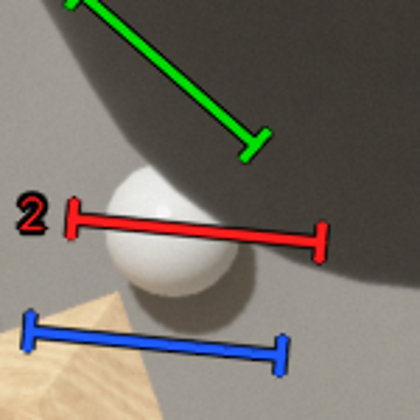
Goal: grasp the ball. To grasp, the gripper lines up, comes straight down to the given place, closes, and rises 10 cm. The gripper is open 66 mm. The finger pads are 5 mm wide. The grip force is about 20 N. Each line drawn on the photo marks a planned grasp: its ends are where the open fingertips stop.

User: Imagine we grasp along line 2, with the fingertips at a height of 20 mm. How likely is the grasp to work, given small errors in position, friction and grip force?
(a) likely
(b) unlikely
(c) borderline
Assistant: a
